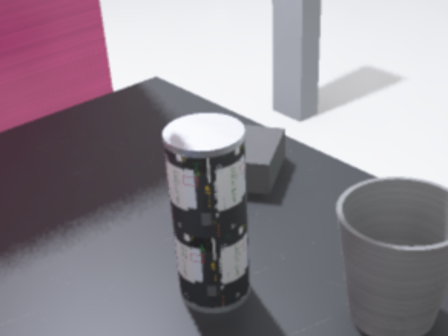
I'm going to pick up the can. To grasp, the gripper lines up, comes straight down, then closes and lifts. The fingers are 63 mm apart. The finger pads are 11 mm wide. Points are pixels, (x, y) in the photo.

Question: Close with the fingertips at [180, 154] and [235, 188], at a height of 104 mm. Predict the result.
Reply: It's held firmly, and lifts cleanly.
